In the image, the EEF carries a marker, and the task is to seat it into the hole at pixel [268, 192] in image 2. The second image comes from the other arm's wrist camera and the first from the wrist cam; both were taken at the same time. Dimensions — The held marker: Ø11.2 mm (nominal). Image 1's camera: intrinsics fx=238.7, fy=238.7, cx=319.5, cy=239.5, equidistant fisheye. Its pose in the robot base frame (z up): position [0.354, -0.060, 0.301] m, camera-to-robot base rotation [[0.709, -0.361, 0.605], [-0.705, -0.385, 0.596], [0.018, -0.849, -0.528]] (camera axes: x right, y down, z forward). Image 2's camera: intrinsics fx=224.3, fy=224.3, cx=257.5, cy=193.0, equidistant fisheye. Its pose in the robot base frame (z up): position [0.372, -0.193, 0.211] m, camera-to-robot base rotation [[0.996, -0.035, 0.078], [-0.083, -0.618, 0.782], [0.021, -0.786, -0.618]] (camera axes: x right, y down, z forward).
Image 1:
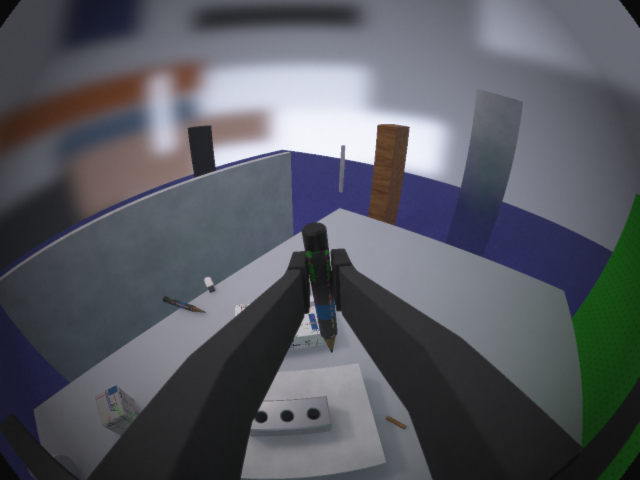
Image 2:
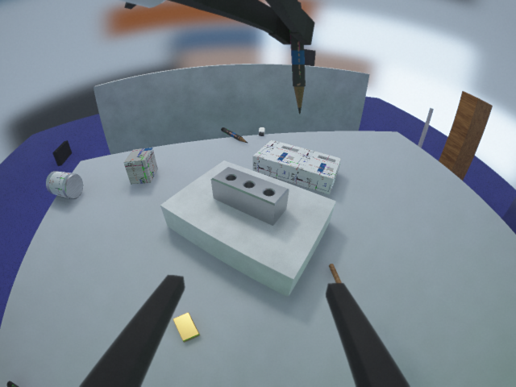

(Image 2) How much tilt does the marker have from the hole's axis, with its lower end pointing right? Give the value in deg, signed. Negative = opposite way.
6
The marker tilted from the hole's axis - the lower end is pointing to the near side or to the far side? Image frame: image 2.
near side
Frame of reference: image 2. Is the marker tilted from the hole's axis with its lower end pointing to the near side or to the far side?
near side
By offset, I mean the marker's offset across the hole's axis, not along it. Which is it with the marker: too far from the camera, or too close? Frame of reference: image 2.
Too far from the camera, 12.3 mm.
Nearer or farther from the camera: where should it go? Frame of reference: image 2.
nearer
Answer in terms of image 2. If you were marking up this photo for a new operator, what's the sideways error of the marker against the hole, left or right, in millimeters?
Right, 22.9 mm
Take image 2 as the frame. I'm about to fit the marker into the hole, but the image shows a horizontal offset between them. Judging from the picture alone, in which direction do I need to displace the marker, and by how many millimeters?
Left, 22.9 mm.
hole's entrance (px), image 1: (313, 413)
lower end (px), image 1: (331, 352)
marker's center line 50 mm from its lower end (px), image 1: (325, 307)
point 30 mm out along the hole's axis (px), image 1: (313, 404)
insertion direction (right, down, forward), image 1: [-0.02, 0.85, 0.53]
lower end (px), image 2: (299, 114)
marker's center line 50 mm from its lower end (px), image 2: (298, 58)
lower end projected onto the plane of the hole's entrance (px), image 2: (290, 187)
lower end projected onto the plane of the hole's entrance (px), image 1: (327, 393)
